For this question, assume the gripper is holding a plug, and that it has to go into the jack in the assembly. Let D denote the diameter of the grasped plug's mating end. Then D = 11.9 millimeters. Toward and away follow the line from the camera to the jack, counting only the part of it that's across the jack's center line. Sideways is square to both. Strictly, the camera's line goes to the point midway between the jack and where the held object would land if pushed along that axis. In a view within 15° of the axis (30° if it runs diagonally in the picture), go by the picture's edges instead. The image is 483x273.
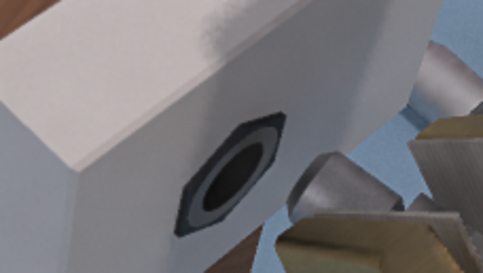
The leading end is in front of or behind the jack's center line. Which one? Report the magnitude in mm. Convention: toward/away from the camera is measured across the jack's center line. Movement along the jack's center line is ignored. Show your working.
Leading end at [303, 178], jack at [233, 176]
Gap along the axis ≈ 5.4 mm
Pushed straight in, it lands at [275, 153]
Its miss has a component of 16.6 px away from the viewer
Scale that way ≈ 2.25 px/mm
Offset = 16.6 / 2.25 = 7.4 mm
Answer: 7.4 mm behind
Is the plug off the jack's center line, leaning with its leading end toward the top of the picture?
No
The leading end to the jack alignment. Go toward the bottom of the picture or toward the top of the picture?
Down
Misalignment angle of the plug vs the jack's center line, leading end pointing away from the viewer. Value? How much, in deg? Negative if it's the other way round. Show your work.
If it were straight, the plug would be seen about 74° from end-on
It's seen about 83° from end-on
Its tail end leans 83 - 74 = 9° away from the viewer, so its leading end points toward the viewer
Answer: -9
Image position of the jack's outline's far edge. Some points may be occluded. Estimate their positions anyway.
[243, 185]
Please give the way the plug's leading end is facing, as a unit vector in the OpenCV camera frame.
[-0.77, -0.54, 0.33]
